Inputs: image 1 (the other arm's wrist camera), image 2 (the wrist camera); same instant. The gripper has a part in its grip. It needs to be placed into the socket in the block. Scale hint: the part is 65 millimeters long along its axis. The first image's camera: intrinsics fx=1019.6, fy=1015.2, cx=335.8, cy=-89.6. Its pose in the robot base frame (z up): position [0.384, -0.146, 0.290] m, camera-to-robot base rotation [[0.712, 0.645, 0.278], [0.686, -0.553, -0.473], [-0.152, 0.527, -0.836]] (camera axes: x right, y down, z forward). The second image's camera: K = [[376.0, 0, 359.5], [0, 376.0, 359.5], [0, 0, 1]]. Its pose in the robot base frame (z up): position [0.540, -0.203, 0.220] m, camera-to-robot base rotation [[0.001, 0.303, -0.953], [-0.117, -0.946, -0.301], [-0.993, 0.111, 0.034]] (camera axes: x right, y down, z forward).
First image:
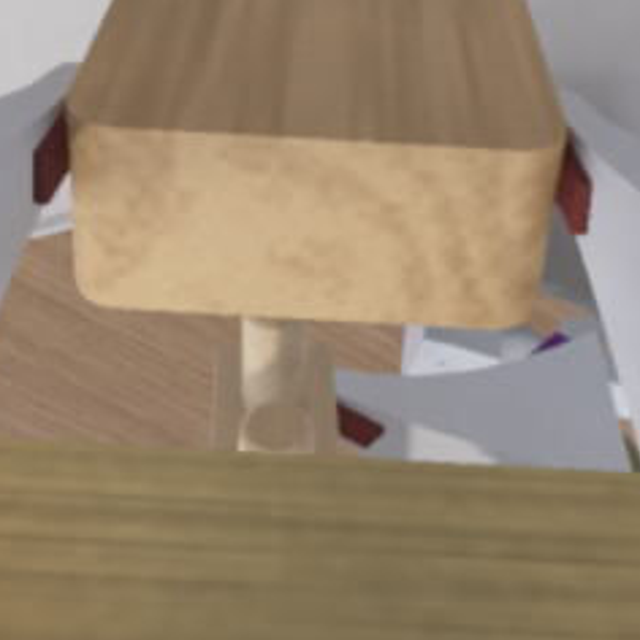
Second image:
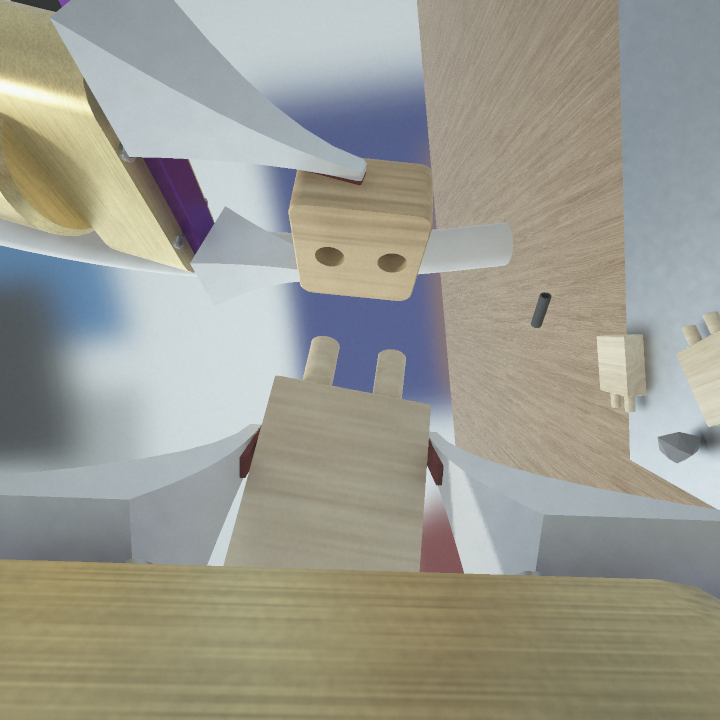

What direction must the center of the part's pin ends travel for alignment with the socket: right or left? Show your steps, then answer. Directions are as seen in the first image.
Tip at [275, 359], socket at [316, 174]
Gap along the axis ≈ 26.7 mm
Pushed straight in, it lands at [284, 159]
Its miss has a component of 32.9 px left
Scale that way ≈ 10.13 px/mm
Offset = 32.9 / 10.13 = 3.2 mm
Answer: right
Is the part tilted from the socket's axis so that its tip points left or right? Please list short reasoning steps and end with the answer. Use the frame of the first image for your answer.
Tip at [275, 359]
10 mm back along its center line: [275, 430]
If it were straight, that would be at [272, 425]
The difference has a component of 3.2 px right
At about 8.83 px/mm, that's 3.2 / 8.83 = 0.4 mm
Its tail end leans asin(0.4 / 10) = 2° that way, so its tip points left
Answer: left
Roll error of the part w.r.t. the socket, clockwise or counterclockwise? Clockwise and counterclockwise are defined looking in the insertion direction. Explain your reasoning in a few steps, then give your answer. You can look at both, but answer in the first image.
Across its tip, its midline runs from [242, 360] to [308, 358]
Matched to the socket, that would run from [242, 358] to [308, 360]
So it's rolled about 5° clockwise
Answer: clockwise
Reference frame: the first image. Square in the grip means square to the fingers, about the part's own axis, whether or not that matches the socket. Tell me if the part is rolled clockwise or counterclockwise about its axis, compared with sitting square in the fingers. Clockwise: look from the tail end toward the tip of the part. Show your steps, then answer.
Across its tip, its midline runs from [242, 360] to [308, 358]
Square in the fingers, that would run from [242, 358] to [308, 360]
So it's rolled about 5° clockwise
Answer: clockwise
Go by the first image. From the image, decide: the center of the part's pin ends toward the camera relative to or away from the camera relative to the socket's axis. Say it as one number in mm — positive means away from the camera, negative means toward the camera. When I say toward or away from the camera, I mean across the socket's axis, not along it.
2.0
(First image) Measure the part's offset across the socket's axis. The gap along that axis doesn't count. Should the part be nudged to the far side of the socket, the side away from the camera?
No
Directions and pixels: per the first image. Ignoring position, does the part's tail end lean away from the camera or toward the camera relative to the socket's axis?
toward
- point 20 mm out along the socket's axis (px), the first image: [307, 328]
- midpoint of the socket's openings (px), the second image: [361, 260]
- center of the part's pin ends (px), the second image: [359, 348]
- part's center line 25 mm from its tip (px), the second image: [343, 439]
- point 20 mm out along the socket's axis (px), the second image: [354, 320]
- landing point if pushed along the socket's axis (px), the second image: [366, 267]
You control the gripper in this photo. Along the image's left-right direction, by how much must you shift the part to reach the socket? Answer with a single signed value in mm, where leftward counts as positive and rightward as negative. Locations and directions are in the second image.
+2.0 mm
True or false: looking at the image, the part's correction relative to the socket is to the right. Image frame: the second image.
False
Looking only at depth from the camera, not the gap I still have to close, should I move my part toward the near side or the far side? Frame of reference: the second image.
Toward the near side.
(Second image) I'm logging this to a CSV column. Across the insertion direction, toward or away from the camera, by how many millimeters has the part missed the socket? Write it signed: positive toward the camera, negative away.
-3.3
